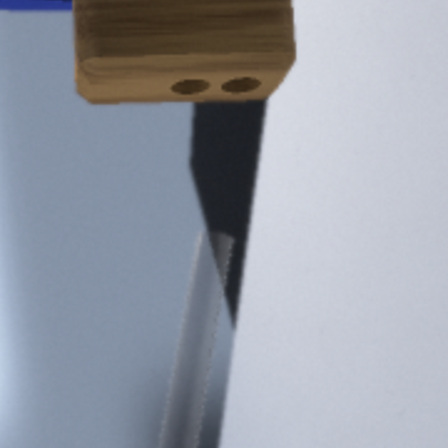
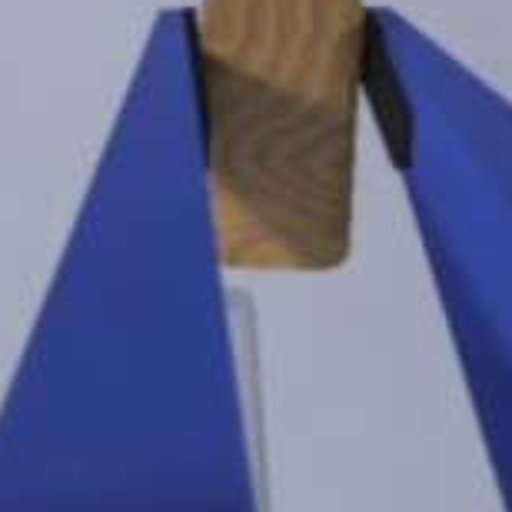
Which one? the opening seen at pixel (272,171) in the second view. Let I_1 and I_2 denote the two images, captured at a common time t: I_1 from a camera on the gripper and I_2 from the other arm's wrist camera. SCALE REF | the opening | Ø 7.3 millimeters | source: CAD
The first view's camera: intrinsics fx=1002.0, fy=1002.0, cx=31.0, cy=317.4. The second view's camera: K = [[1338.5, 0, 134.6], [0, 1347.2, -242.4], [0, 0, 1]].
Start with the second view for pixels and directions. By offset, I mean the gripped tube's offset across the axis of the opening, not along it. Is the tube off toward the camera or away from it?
away
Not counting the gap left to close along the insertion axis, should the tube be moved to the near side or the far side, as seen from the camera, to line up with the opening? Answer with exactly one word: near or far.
near
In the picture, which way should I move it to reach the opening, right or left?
right
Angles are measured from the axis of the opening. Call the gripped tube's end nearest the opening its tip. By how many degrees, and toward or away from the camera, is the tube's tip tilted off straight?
13 degrees, away from the camera.
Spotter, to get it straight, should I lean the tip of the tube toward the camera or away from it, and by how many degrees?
Toward the camera, 13°
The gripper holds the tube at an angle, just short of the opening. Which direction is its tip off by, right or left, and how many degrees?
Left, 5 degrees
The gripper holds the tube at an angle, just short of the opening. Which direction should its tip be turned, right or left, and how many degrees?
Right, 5 degrees
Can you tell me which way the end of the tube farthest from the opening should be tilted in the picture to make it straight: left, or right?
Left
